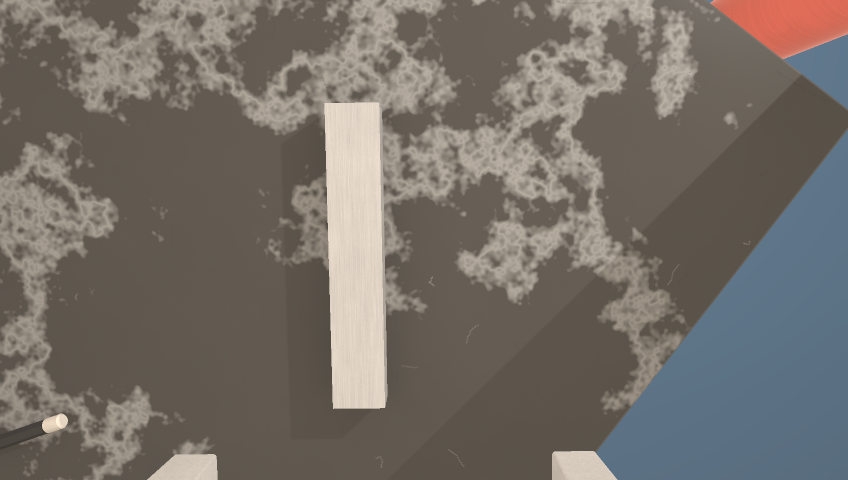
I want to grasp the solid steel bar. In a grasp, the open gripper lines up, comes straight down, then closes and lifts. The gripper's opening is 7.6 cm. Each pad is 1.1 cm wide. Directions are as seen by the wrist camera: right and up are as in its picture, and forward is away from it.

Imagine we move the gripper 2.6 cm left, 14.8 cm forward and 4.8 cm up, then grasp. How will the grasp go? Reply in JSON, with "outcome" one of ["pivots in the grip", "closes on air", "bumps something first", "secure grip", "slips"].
{"outcome": "secure grip"}

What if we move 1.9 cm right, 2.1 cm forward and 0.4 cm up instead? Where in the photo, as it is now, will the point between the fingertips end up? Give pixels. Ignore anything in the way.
(460, 426)

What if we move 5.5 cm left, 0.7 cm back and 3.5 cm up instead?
(124, 327)

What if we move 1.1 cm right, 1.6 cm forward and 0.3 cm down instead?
(432, 460)
